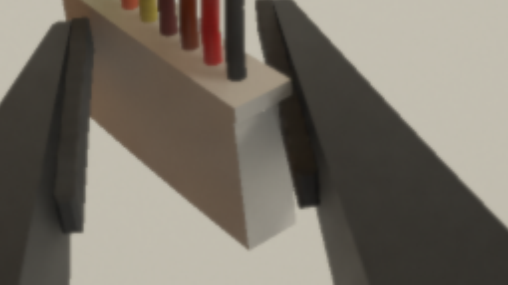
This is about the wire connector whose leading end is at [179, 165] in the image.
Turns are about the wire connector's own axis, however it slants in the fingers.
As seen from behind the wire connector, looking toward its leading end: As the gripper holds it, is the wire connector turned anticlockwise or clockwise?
Anticlockwise
